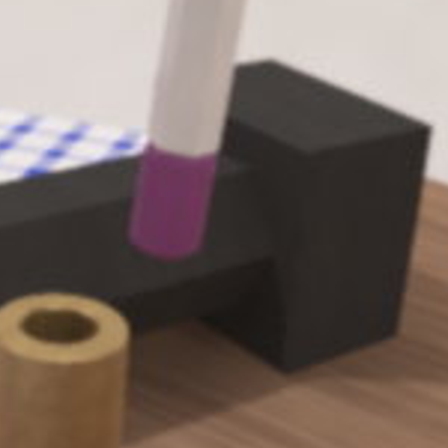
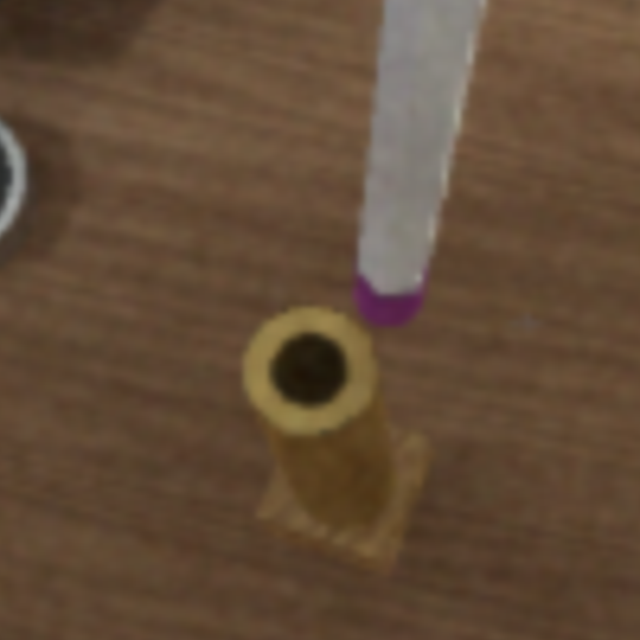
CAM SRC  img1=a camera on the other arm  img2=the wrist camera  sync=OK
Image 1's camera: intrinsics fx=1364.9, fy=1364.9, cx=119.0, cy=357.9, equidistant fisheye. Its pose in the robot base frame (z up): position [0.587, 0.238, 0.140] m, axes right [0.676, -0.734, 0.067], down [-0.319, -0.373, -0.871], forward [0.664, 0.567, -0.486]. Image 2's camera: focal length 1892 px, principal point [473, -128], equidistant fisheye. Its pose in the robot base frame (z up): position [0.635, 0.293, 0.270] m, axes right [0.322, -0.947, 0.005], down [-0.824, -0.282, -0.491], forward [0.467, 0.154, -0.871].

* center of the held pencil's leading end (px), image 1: [163, 247]
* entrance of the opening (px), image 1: [59, 324]
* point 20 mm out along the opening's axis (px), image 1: [69, 142]
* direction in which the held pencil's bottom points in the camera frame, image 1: [-0.14, 0.85, 0.51]
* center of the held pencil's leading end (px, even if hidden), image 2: [387, 296]
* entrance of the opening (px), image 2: [309, 369]
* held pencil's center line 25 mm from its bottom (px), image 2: [400, 218]
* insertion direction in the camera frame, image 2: [0.00, 0.49, 0.87]
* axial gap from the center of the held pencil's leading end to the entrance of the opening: 9 mm
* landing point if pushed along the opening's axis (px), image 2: [391, 319]
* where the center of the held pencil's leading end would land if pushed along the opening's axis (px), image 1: [156, 322]
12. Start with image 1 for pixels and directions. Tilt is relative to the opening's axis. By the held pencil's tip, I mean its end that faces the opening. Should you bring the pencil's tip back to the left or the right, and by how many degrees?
The right, 4°
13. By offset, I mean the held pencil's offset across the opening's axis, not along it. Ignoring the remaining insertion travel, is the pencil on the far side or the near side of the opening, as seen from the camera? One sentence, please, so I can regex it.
It is on the far side.
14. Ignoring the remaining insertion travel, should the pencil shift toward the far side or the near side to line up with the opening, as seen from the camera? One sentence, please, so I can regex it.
It should shift toward the near side.
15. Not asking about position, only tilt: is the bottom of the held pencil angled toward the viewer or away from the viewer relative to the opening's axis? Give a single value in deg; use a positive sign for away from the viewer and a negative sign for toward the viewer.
2
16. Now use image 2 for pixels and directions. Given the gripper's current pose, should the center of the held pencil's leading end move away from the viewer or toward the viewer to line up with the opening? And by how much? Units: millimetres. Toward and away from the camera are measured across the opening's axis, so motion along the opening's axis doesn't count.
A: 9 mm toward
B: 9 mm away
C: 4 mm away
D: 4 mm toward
D
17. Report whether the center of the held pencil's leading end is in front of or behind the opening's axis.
behind
